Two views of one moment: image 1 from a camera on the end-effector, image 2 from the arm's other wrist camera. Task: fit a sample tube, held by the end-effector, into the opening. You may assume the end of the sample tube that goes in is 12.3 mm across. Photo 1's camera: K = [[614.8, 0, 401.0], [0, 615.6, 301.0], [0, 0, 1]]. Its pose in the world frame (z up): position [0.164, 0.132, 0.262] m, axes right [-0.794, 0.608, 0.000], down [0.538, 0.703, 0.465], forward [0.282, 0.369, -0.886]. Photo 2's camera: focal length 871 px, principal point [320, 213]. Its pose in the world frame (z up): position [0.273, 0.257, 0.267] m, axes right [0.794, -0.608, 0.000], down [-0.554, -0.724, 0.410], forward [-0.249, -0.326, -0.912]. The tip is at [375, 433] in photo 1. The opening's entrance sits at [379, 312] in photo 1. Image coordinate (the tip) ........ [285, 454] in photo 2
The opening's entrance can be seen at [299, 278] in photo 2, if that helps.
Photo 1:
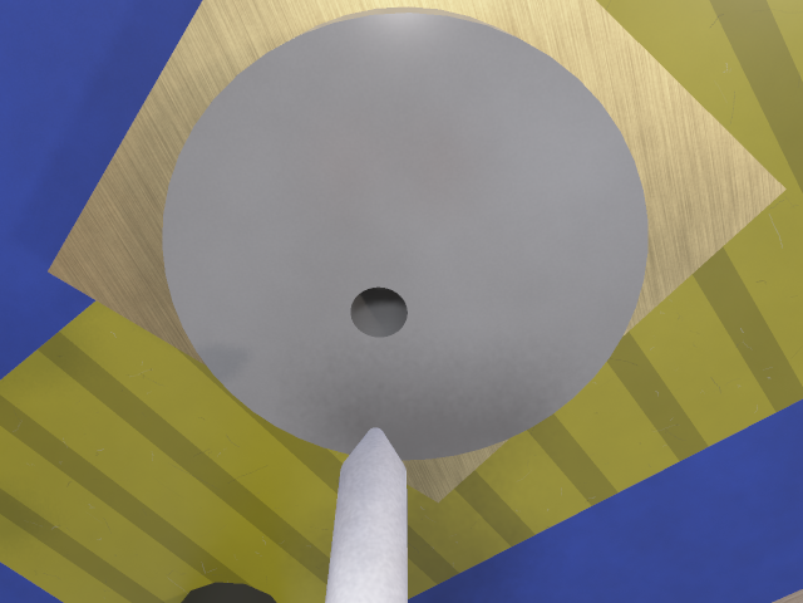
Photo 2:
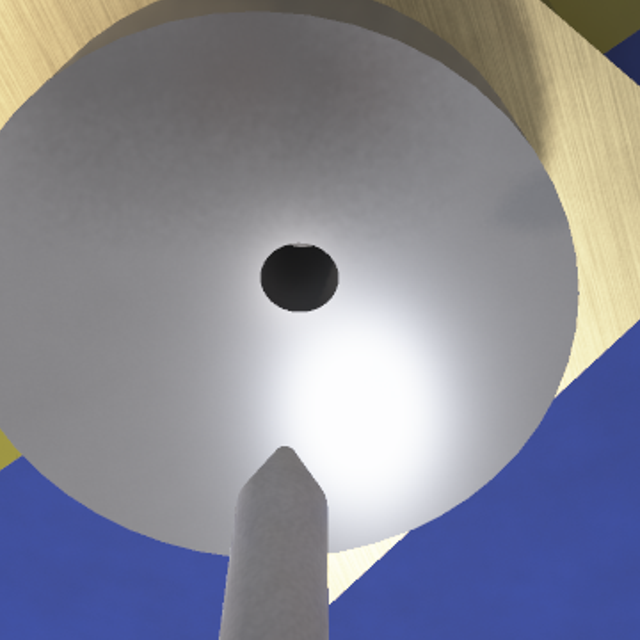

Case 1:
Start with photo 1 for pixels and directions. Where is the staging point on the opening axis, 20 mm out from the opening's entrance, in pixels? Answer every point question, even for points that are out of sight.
[376, 351]
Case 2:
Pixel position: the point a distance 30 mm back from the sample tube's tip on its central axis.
[368, 562]
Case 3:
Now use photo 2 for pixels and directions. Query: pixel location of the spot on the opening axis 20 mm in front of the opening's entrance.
[297, 331]
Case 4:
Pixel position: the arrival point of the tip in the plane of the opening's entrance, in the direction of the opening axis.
[294, 282]
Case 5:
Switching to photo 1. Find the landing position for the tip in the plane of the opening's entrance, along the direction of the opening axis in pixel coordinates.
[382, 309]
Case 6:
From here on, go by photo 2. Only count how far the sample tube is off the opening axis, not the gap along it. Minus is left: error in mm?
-1.0 mm
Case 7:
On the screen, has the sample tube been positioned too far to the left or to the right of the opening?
It has been positioned too far to the left.
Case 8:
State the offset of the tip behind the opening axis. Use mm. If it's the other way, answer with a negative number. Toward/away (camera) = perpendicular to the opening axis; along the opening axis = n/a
1.1
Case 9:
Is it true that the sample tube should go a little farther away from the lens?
No
